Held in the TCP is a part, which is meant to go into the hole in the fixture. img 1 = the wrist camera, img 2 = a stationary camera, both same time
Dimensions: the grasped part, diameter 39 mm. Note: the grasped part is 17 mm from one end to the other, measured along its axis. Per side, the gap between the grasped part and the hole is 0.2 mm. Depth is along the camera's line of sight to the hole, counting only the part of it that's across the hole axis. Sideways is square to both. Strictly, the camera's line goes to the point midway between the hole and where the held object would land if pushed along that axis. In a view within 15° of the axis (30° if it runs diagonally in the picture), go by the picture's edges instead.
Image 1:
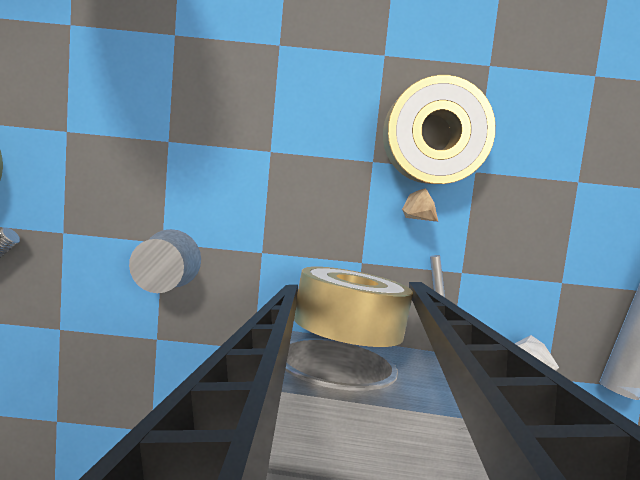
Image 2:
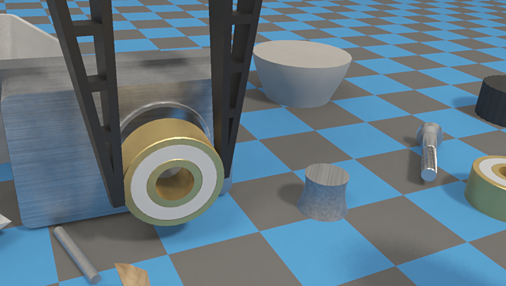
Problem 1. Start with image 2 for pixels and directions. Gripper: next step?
Swing the part's rear end 3° right, pivoting on its leading end. Move the part 0.15 cm right and 0.17 cm away from the camera. Then push it straight in.
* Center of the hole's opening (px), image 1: [336, 359]
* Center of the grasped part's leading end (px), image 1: [348, 326]
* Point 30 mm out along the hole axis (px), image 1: [349, 277]
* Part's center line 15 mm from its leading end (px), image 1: [356, 285]
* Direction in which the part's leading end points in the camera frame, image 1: [-0.18, 0.98, 0.10]
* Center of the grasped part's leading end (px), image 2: [165, 162]
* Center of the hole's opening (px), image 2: [162, 149]
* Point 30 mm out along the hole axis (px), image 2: [182, 184]
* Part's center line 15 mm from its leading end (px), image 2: [174, 181]
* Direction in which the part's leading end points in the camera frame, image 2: [-0.36, -0.45, 0.82]
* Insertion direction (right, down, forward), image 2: [-0.40, -0.43, 0.81]
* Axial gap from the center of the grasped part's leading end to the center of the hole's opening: 1.27 cm
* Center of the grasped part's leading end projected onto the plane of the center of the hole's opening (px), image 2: [157, 148]
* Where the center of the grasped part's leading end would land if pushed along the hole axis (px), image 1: [342, 361]

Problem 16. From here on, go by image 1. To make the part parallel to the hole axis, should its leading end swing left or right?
Right
